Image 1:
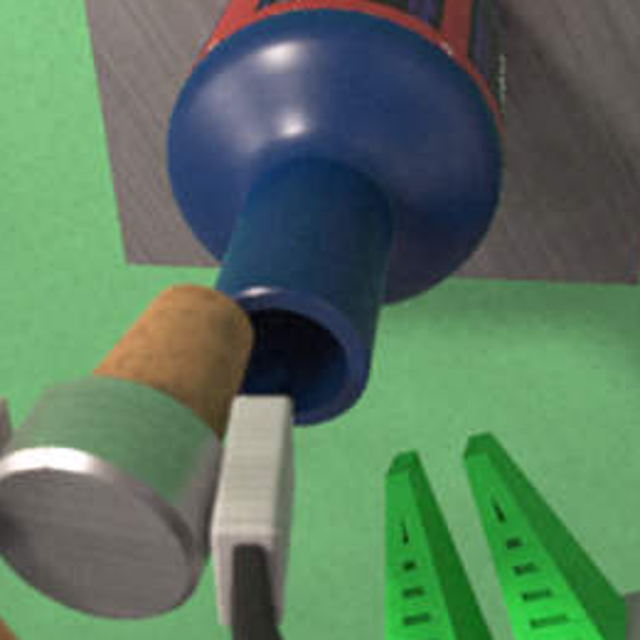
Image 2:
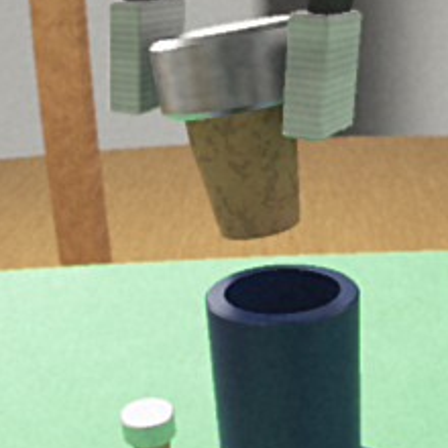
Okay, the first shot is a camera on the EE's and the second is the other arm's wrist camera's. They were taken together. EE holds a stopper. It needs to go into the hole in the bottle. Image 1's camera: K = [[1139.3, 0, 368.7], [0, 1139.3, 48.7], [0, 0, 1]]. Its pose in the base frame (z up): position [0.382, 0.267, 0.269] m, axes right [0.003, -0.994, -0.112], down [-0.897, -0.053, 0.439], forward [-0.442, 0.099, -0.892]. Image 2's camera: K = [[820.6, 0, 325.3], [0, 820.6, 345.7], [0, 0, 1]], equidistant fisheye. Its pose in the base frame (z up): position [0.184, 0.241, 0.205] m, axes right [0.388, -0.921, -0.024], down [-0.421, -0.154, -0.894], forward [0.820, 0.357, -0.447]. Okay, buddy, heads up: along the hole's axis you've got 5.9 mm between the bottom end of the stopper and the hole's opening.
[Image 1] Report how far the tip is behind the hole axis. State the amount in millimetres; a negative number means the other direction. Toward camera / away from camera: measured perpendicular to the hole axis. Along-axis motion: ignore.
-7

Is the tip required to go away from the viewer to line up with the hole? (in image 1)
Yes

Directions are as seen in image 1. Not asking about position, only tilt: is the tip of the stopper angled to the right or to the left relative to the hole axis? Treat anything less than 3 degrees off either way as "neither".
Right

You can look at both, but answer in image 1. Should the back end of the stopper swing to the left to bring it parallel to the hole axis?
No

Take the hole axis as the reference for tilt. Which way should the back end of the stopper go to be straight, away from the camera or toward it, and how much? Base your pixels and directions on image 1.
Toward the camera, 4 degrees.
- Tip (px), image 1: x=201, y=326
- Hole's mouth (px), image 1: x=281, y=362
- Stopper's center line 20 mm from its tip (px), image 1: x=132, y=454
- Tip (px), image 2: x=260, y=226
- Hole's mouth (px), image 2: x=282, y=290
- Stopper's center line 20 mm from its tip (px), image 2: x=237, y=102
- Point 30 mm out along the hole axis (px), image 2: x=272, y=84
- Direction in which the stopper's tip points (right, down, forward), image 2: [0.15, 0.89, 0.43]
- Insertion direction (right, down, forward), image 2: [0.02, 0.89, 0.45]
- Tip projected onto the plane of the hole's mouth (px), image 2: x=262, y=261
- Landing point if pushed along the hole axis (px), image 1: x=213, y=295
